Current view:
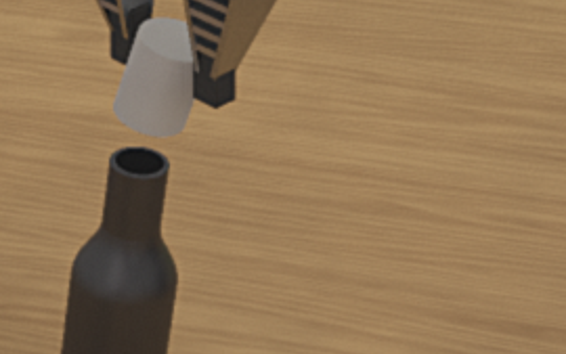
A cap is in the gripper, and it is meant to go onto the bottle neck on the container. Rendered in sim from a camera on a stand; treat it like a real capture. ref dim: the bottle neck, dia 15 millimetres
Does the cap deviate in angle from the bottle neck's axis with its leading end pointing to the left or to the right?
left
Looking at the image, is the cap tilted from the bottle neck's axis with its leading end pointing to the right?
no
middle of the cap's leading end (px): (148, 115)
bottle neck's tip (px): (139, 161)
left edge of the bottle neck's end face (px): (109, 157)
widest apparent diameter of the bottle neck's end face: 61 px
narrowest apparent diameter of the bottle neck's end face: 32 px
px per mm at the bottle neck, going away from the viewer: 2.1
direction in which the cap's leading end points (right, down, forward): [-0.16, 0.75, 0.65]
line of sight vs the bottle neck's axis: 58°
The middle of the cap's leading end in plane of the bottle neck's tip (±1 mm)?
no
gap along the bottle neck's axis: 13.2 mm
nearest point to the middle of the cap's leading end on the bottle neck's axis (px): (145, 116)
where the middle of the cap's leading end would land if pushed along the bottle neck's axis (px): (142, 160)
